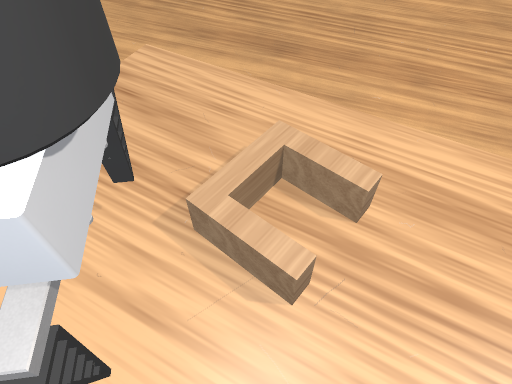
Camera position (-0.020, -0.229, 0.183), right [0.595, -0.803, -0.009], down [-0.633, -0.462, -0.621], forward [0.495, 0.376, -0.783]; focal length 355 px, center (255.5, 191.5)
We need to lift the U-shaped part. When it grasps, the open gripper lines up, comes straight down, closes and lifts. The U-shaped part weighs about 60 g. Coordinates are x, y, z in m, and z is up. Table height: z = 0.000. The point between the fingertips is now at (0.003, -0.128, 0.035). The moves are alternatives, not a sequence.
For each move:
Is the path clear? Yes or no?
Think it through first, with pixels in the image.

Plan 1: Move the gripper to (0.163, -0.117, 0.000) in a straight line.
Path of the gripper's tip: (112, 259) to (282, 123)
Height above the table: 0.035 m to 0.000 m
After 0.079 m, a finger hits the U-shaped part at (229, 229).
Answer: No

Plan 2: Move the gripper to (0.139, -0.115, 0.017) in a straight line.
Path of the gripper's tip: (112, 259) to (262, 122)
Height above the table: 0.035 m to 0.017 m
After 0.078 m, a finger hits the U-shaped part at (226, 227).
Answer: No

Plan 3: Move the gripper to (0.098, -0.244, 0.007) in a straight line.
Path of the gripper's tip: (112, 259) to (412, 269)
Height above the table: 0.035 m to 0.007 m
After 0.040 m, a finger hits the U-shaped part at (206, 181).
Answer: No
